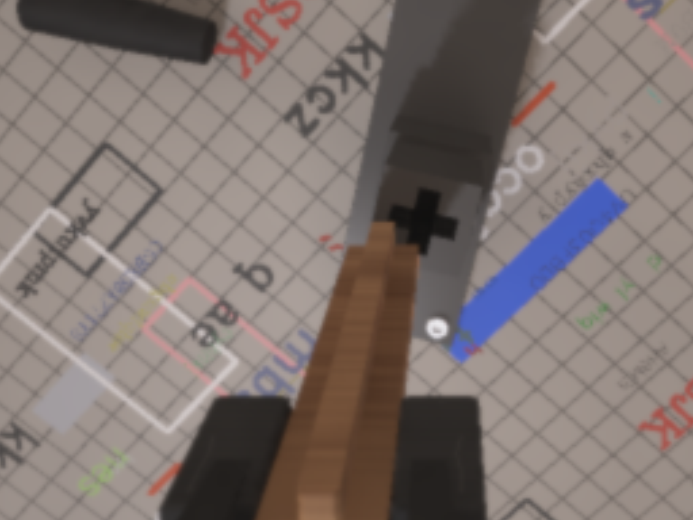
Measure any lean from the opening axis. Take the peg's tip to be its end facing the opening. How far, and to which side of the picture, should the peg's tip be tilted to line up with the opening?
2° to the right

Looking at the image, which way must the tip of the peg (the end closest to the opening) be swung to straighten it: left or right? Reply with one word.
right

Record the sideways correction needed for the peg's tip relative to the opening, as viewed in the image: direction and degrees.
Right, 2°

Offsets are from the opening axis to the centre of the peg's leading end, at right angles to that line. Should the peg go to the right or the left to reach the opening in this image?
The right

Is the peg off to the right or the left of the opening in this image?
The left

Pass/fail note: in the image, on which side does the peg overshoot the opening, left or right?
Left

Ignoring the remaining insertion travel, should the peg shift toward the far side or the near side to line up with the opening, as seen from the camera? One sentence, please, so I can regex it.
It should shift toward the near side.

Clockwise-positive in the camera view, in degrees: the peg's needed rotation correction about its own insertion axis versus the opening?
13°
